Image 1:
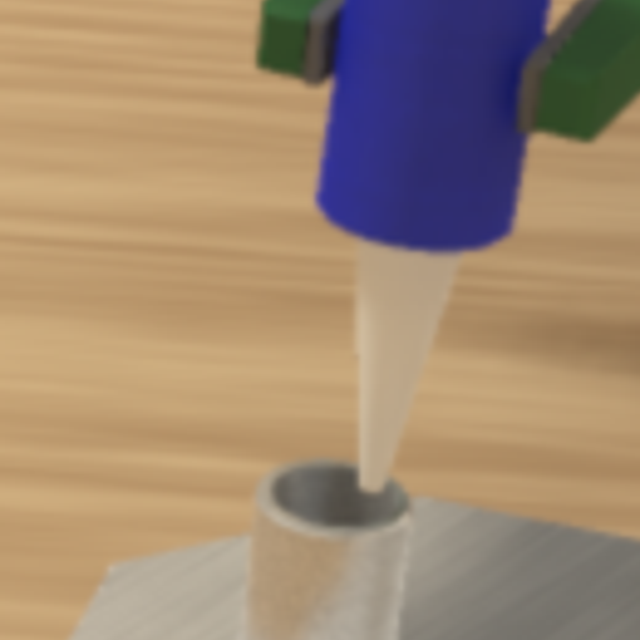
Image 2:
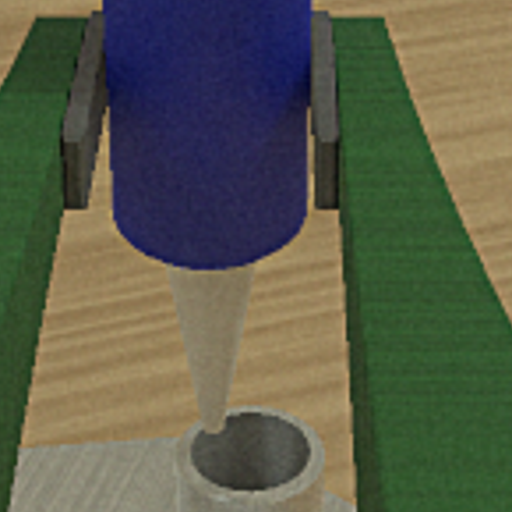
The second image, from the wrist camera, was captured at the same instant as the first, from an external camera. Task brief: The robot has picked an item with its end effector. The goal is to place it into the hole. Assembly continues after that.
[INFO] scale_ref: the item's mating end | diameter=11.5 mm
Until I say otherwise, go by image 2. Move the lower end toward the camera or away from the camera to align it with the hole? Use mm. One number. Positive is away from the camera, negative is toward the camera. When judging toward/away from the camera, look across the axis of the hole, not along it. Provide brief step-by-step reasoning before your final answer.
Image 2: lower end at (213, 426), hole at (250, 450)
Image 1: lower end at (371, 487), hole at (334, 495)
Let g be the gap along the axis, d the offset away from image 2's camera, and s the offset to the right in image 2
s ≈ -4.1 mm
In image 2 it looks 2.6 mm out along the axis: 0.78 g + 0.62 d + 0.01 s = 2.6
In image 1 it looks 1.2 mm out along the axis: 0.87 g - 0.47 d + 0.12 s = 1.2
Solving: g = 2.5 mm, d = 1.1 mm
Final answer: -1.1
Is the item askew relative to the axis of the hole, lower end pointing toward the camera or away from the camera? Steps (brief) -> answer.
Lower end at (213, 426)
50 mm back along its center line: (208, 39)
If it were straight, that would be at (207, 9)
The difference has a component of 27.0 px toward the camera
At about 4.29 px/mm, that's 27.0 / 4.29 = 6.3 mm
Its rear end leans asin(6.3 / 50) = 7° that way, so its lower end points away from the camera
Final answer: away
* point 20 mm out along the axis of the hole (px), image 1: (354, 325)
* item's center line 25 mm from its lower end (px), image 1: (406, 261)
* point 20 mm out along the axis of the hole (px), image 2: (249, 294)
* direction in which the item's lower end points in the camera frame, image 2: [-0.01, 0.89, 0.46]
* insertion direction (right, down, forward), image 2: [0.00, 0.94, 0.34]
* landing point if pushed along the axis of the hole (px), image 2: (213, 445)
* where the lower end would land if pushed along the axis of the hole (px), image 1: (368, 509)
